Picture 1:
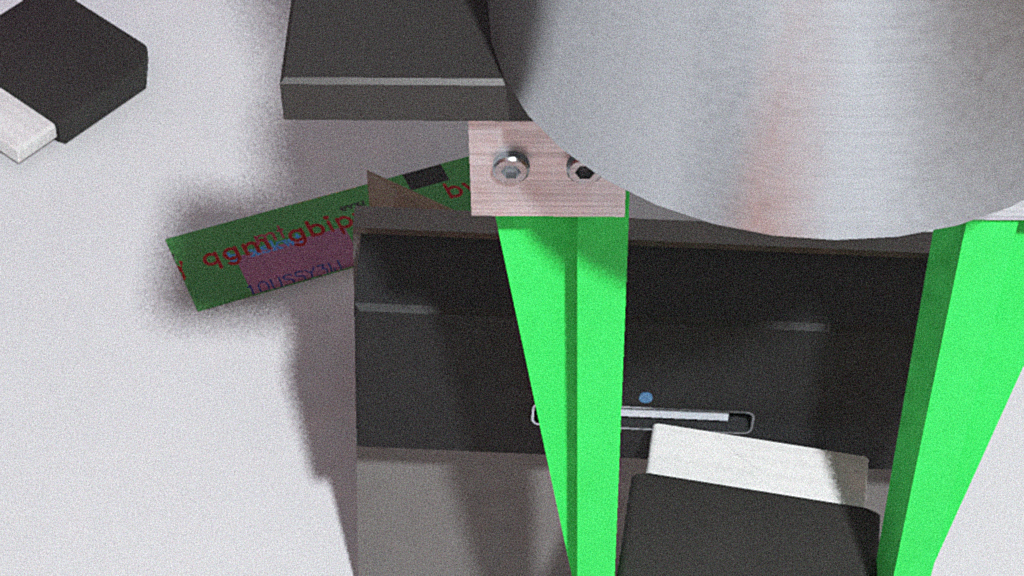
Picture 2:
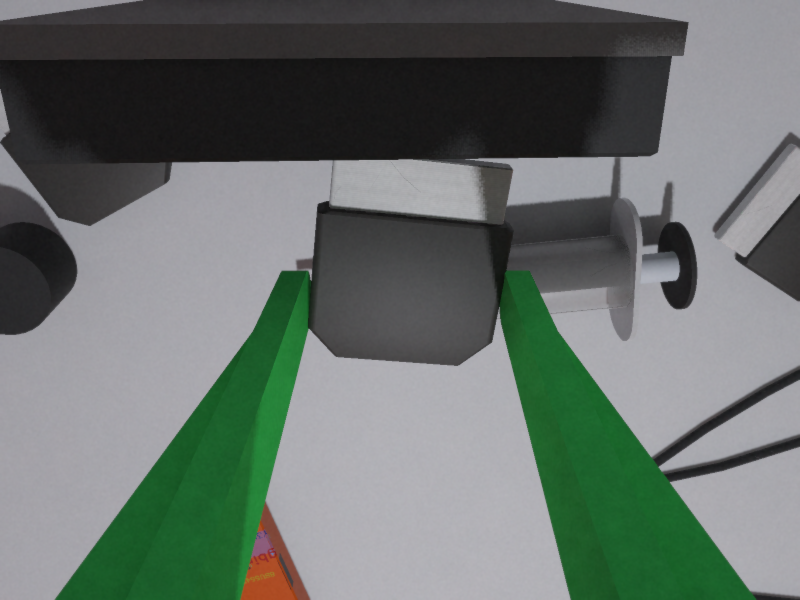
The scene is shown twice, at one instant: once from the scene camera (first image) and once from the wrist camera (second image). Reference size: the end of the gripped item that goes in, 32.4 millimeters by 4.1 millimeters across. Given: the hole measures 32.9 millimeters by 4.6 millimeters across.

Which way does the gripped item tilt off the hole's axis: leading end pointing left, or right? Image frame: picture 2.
right
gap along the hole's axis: 0.0047 m
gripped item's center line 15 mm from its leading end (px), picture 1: [751, 526]
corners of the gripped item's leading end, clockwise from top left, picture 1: [653, 421], [869, 456], [864, 473], [650, 439]
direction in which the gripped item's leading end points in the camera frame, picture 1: [0.15, -0.72, 0.68]
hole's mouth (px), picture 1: [642, 418]
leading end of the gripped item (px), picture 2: [424, 156]
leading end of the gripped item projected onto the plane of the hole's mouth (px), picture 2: [424, 130]
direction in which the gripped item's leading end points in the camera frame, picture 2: [0.13, -0.91, -0.40]

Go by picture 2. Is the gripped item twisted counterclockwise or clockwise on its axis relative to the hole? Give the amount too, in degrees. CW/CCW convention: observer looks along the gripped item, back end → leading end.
clockwise, 2 degrees

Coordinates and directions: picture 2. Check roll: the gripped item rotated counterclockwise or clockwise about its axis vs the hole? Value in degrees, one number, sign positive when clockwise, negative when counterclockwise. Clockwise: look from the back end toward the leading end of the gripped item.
2
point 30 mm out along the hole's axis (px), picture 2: [333, 288]
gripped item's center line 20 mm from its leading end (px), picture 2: [410, 260]

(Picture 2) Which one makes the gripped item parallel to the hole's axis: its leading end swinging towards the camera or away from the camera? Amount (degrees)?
0 degrees

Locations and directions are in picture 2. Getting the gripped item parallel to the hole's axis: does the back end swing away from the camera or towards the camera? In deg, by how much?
0 degrees
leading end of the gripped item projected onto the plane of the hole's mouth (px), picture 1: [757, 423]
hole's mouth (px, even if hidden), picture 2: [325, 131]

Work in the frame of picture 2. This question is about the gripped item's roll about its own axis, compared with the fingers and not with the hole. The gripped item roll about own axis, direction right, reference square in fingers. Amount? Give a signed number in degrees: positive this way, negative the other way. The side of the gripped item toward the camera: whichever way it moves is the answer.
5
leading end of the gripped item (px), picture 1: [759, 447]

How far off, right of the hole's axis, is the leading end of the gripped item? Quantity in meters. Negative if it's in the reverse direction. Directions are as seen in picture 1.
0.0172
